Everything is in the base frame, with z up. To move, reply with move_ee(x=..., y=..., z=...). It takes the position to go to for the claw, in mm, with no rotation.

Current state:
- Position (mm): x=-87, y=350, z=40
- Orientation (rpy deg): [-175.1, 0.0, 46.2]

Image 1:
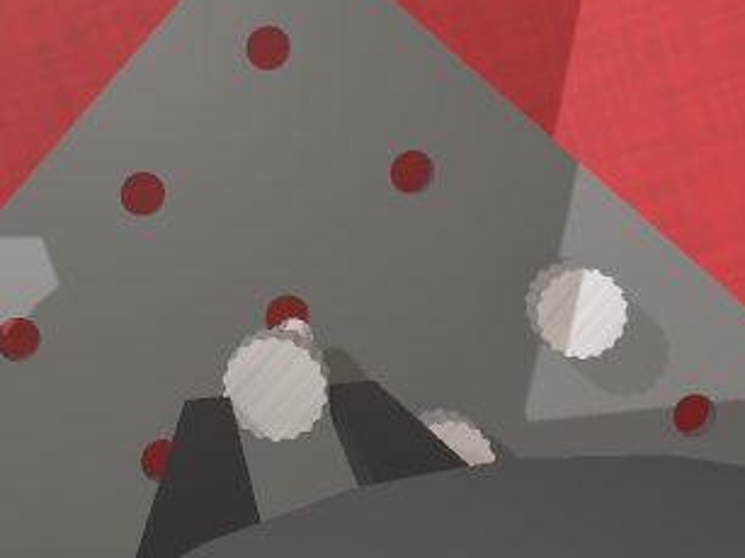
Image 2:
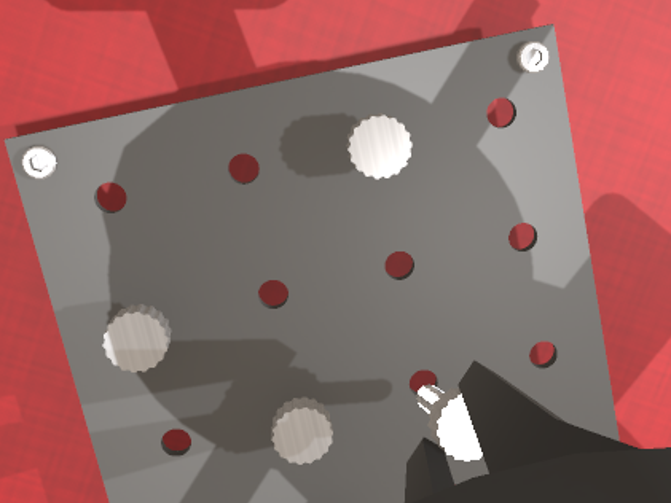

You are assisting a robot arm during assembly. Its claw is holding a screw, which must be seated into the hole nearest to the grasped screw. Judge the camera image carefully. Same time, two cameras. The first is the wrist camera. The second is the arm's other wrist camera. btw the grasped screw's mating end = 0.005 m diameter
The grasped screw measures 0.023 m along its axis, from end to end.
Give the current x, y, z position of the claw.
x=-87, y=350, z=40
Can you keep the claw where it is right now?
move_ee(x=-87, y=350, z=40)
